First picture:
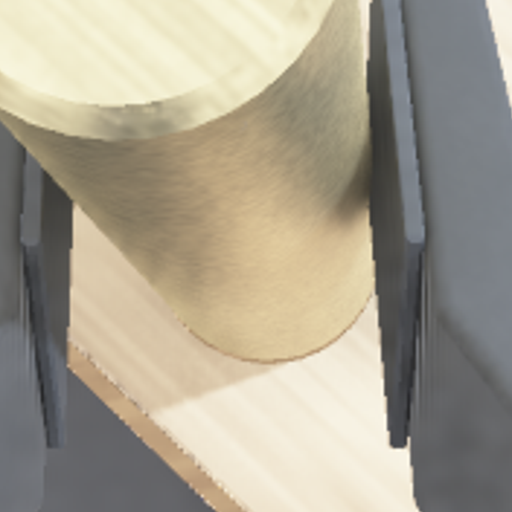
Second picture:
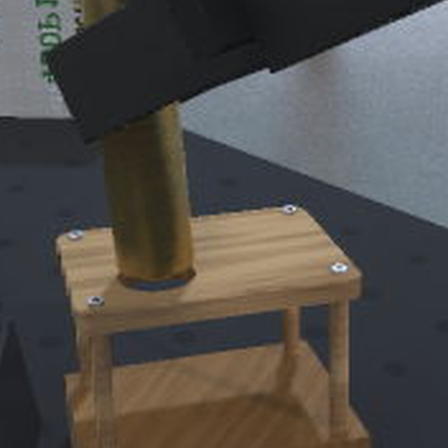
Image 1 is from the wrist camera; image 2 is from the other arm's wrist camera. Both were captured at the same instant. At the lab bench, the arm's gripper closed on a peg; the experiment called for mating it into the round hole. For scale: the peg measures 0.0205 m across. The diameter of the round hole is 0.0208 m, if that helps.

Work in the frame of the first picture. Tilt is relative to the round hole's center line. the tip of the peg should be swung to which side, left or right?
left
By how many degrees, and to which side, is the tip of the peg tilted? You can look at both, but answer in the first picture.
4° to the right
